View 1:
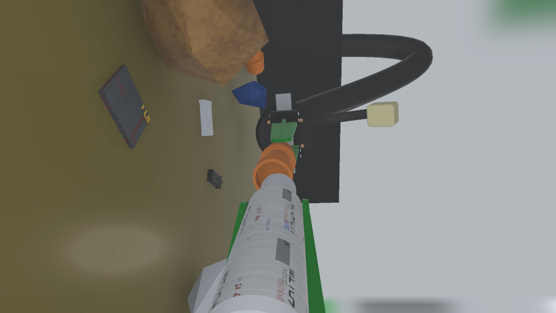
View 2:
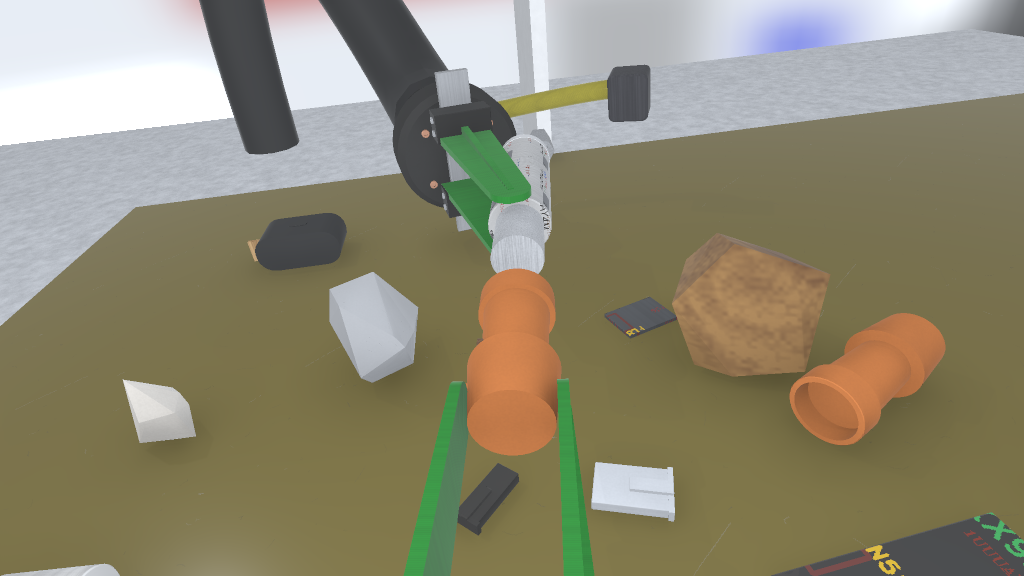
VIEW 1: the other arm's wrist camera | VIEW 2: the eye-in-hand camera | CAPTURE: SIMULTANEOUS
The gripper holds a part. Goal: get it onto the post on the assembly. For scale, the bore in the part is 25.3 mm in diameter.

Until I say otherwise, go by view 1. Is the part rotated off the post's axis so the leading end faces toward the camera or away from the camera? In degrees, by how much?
Away, 1.2 deg
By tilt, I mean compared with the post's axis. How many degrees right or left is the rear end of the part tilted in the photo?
1.8° right.
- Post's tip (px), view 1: (278, 190)
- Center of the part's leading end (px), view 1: (272, 178)
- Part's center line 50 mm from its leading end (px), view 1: (278, 159)
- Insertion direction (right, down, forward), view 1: [-0.05, 0.25, -0.97]
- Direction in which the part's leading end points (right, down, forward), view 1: [-0.09, 0.26, -0.96]
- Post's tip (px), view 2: (517, 259)
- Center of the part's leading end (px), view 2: (517, 300)
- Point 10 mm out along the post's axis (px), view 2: (516, 271)
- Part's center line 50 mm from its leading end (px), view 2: (513, 382)
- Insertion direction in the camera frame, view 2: [0.04, -0.55, 0.84]
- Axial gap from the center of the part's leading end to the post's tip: 23.5 mm
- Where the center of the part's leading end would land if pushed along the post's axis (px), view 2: (519, 270)
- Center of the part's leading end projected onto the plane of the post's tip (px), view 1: (269, 189)
